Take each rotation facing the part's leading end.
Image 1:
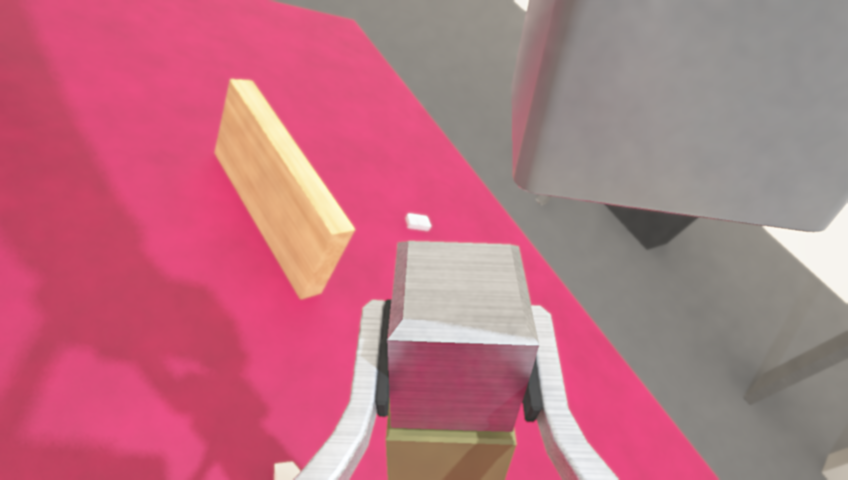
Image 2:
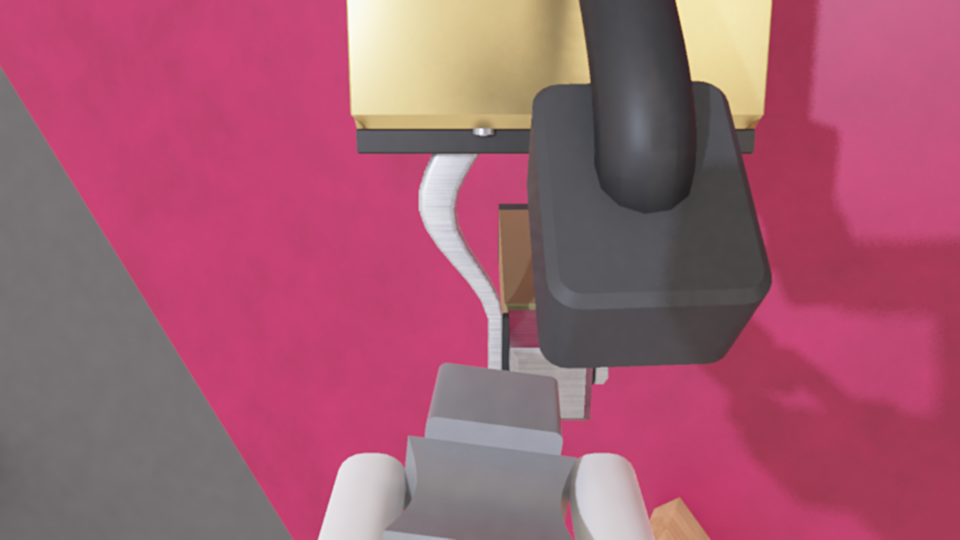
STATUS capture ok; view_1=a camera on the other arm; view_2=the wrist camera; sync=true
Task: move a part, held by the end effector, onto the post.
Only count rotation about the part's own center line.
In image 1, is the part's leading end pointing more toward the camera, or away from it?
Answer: Away
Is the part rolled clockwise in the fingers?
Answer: No
